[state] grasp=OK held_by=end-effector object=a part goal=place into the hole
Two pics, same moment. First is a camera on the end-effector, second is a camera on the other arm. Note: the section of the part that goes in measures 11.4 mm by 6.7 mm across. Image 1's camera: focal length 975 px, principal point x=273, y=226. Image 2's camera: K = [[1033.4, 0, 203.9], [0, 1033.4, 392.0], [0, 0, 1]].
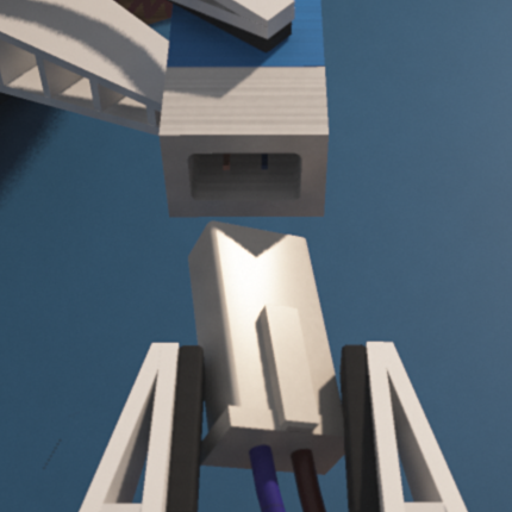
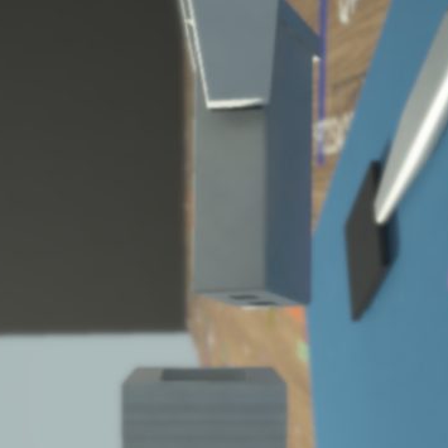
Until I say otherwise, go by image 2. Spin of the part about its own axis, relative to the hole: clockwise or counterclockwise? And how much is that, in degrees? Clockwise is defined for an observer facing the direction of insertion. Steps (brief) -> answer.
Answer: Across its leading end, its midline runs from x=217, y=302 to x=291, y=298
Matched to the hole, that would run from x=214, y=300 to x=293, y=300
So it's rolled about 25° clockwise
Answer: clockwise, 25°
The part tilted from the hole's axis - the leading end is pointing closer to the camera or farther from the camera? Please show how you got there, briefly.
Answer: If it were straight, the part would be seen about 89° from end-on
It's seen about 97° from end-on
Its tail end leans 97 - 89 = 8° farther from the camera, so its leading end points closer to the camera
Answer: closer
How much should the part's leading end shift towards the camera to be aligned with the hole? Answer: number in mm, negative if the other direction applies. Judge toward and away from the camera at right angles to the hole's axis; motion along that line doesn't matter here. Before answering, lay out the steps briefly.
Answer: Image 2: leading end at x=254, y=300, hole at x=204, y=374
Image 1: leading end at x=246, y=247, hole at x=245, y=177
Let g be the gap along the axis, d the offset away from image 2's camera, and s the offset to the right in image 2
s ≈ 4.2 mm
In image 2 it looks 6.3 mm out along the axis: 1.0 g + 0.08 d = 6.3
In image 1 it looks 0.3 mm across the axis (right is positive): 1.0 d + 0.01 s = 0.3
Solving: g = 6.3 mm, d = 0.3 mm
Answer: 0.3
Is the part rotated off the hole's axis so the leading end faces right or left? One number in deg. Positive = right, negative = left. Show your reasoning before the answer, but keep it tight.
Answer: Leading end at x=254, y=300
10 mm back along its center line: x=255, y=183
If it were straight, that would be at x=254, y=180
The difference has a component of 0.9 px right
At about 11.87 px/mm, that's 0.9 / 11.87 = 0.1 mm
Its tail end leans asin(0.1 / 10) = 1° that way, so its leading end points left
Answer: -1
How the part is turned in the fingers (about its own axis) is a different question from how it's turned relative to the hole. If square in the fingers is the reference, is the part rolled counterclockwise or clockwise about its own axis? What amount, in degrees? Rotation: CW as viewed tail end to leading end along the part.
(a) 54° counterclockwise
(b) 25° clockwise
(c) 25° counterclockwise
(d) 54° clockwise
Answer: b
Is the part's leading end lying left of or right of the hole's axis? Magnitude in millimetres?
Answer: right, 4.2 mm
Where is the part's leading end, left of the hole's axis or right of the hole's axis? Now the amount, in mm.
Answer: right, 4.2 mm
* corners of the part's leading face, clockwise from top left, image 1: x=209, y=217, x=307, y=236, x=281, y=274, x=185, y=257
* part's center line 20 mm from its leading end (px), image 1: x=273, y=410
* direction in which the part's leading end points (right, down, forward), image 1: [-0.15, -0.75, 0.64]
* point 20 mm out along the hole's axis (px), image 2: x=204, y=134
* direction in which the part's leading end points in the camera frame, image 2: [-0.01, 1.00, -0.04]
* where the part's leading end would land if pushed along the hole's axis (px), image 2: x=253, y=374
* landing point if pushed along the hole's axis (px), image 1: x=247, y=203
